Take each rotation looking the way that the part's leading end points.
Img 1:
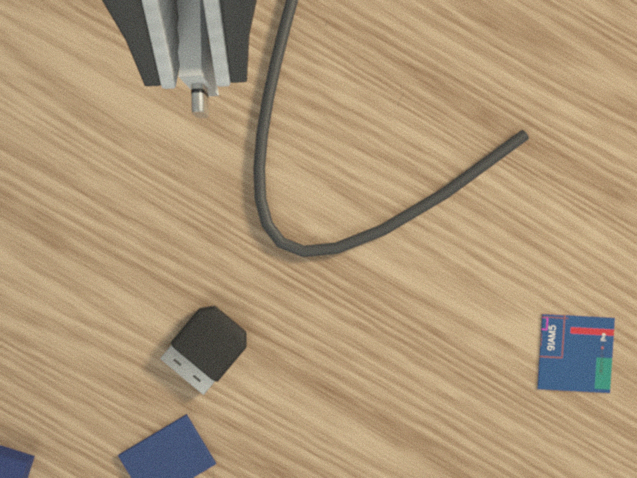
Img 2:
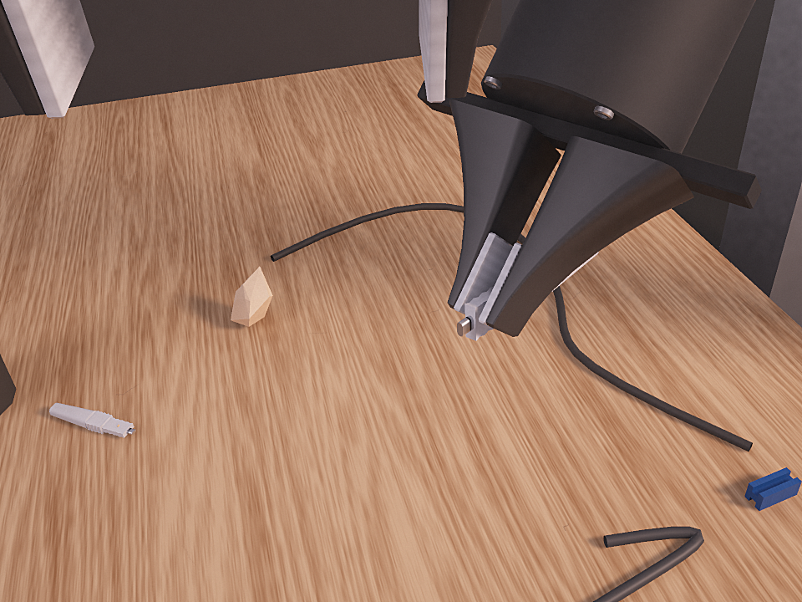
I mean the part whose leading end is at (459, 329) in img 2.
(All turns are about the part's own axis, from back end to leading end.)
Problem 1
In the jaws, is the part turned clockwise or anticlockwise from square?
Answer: clockwise
